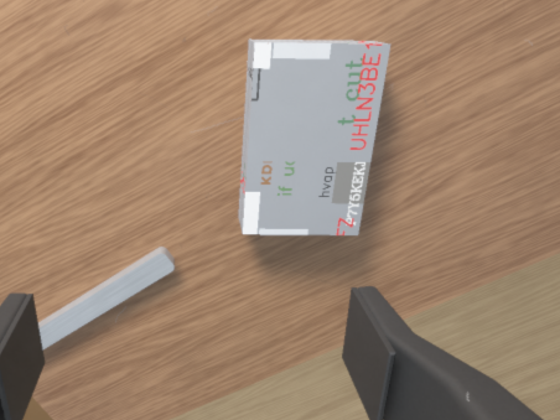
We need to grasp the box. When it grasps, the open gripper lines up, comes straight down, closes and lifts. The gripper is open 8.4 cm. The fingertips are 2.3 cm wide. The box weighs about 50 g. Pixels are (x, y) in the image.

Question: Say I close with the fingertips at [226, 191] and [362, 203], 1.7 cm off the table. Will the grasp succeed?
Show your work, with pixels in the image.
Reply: Way in: clear.
The fingers overlap it by 0.9 cm from their tips.
Width at the pads: 7.0 cm
Once gripped, the pads press on it head-on.
Weight: about 50 g
Center of mass: [305, 140], 3.5 cm horizontally from the middle of where it's gripped
The pads can hold that.
Answer: Yes
